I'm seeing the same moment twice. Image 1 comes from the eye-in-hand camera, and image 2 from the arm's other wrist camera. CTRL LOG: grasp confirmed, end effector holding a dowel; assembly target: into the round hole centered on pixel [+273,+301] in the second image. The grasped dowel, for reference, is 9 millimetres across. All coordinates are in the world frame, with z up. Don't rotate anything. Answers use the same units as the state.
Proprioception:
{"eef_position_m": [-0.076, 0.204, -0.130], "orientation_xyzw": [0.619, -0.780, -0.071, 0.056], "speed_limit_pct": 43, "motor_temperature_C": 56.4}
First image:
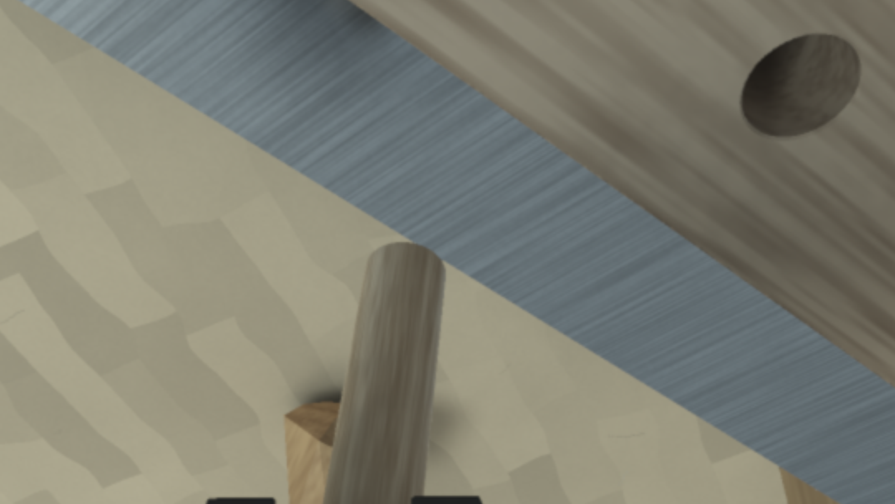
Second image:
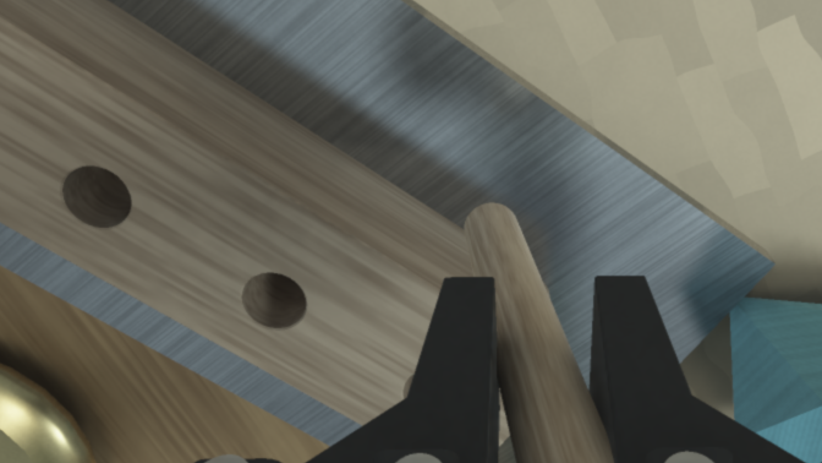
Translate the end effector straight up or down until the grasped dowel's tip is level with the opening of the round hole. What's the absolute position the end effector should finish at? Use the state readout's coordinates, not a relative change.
[-0.076, 0.204, -0.137]
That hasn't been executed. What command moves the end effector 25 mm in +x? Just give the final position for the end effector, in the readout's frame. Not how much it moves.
[-0.051, 0.204, -0.130]
